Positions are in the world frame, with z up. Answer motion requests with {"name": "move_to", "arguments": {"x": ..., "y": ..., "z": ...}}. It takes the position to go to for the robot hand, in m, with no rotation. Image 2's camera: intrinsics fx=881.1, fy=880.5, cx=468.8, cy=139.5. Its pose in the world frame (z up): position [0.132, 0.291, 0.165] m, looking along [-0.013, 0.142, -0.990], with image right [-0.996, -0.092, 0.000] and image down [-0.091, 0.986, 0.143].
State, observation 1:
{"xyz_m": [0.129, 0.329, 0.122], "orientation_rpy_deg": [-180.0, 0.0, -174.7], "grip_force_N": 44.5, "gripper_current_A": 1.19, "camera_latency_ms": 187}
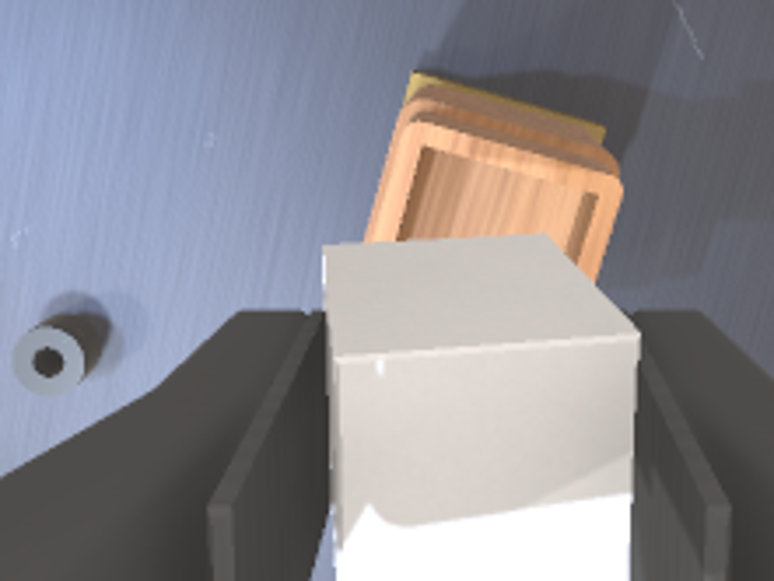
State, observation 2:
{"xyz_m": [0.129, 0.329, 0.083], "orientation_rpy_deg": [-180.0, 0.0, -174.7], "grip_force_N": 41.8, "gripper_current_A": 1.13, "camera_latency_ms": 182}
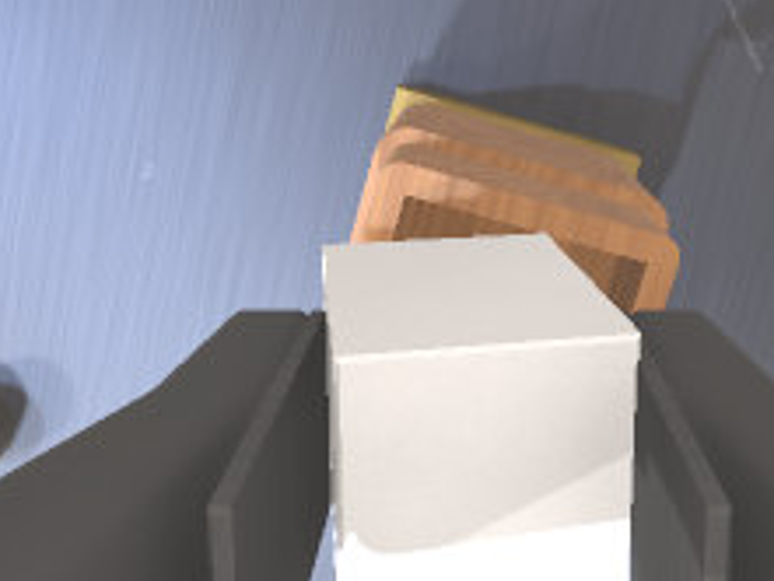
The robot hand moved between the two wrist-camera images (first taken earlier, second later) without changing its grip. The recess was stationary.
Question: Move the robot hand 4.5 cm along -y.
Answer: {"name": "move_to", "arguments": {"x": 0.129, "y": 0.284, "z": 0.083}}
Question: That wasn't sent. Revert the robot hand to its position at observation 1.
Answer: {"name": "move_to", "arguments": {"x": 0.129, "y": 0.329, "z": 0.122}}
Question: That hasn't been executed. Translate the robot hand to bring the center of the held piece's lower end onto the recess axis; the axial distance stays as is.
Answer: {"name": "move_to", "arguments": {"x": 0.122, "y": 0.330, "z": 0.083}}
